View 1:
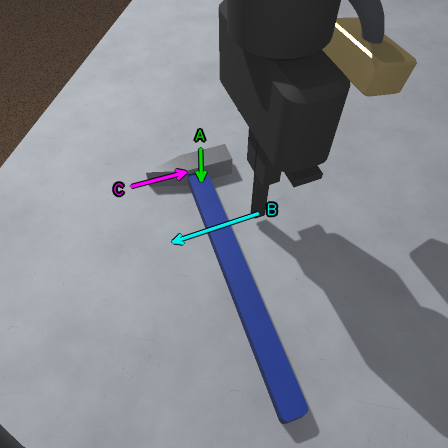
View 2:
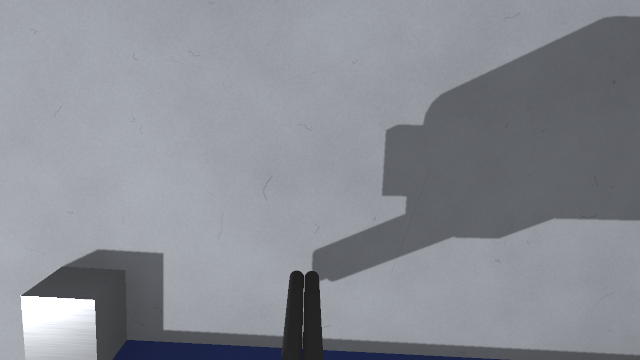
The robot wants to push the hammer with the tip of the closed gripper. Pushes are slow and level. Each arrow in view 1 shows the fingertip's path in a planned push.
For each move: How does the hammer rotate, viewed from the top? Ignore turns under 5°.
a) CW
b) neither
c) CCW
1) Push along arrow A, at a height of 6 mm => b
